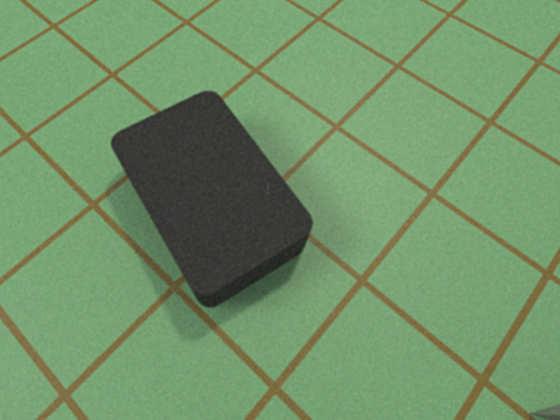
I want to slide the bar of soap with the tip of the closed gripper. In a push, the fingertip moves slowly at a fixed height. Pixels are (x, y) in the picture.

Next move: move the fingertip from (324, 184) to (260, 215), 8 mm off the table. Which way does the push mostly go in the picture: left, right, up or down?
left

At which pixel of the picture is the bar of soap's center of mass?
(209, 192)

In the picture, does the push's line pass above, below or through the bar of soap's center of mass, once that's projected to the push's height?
Below it

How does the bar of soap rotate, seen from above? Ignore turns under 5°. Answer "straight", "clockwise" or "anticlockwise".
clockwise
